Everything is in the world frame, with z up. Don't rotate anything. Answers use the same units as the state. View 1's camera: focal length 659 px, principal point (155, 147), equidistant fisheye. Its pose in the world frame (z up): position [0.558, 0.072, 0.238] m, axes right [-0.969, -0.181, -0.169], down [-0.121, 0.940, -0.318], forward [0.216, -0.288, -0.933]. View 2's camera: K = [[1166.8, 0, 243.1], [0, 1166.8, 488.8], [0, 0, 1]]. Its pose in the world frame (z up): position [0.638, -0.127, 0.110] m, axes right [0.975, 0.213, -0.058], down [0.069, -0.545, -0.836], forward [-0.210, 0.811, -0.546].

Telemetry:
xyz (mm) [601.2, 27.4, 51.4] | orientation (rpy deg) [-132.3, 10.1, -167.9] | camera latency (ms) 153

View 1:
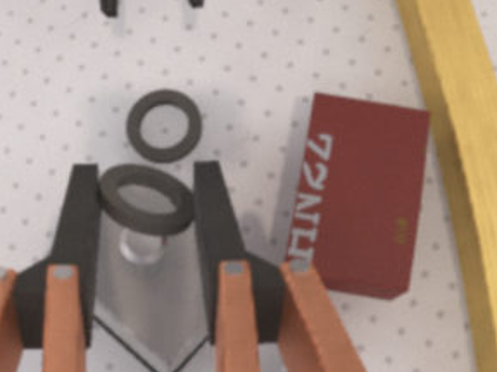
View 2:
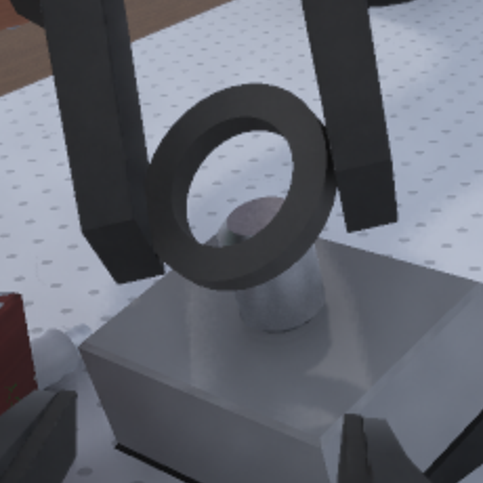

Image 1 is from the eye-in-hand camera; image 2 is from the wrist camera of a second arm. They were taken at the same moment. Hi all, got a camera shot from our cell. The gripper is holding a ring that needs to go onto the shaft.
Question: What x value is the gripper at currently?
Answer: 601.2
